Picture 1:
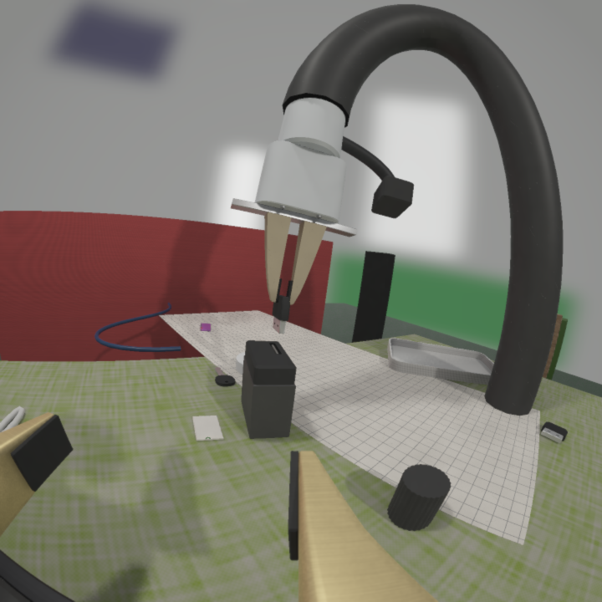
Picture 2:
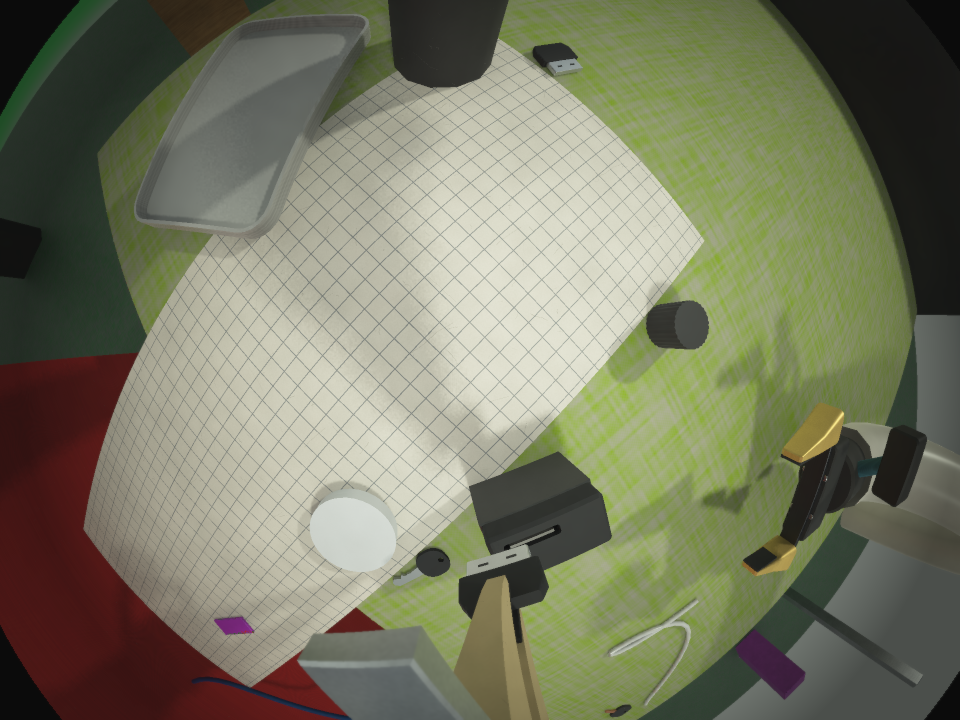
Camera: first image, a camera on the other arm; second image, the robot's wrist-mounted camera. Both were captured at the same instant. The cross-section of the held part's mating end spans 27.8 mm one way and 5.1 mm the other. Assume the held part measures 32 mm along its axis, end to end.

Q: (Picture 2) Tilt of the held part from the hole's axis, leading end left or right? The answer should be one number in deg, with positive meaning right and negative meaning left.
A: +5.4
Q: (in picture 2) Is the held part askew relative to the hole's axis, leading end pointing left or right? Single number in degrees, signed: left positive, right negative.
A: -5.4
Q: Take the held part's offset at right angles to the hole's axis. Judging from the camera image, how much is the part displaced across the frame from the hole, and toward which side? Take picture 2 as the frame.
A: 17.5 mm toward the left
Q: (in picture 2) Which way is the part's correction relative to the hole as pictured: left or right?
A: Right
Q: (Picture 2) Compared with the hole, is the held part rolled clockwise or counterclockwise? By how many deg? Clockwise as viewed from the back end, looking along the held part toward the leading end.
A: 0.0 deg
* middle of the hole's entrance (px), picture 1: [275, 348]
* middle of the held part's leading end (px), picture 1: [278, 330]
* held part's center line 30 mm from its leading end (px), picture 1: [282, 297]
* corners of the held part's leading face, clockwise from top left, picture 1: [272, 327], [277, 328], [284, 334], [279, 333]
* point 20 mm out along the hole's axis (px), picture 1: [277, 325]
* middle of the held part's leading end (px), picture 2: [498, 557]
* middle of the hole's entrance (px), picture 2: [532, 539]
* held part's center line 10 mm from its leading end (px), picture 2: [500, 571]
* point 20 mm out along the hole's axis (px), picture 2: [545, 563]
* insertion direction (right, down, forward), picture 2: [-0.17, -0.08, 0.98]
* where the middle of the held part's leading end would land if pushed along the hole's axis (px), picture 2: [493, 544]
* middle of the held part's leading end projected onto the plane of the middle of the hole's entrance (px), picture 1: [277, 341]
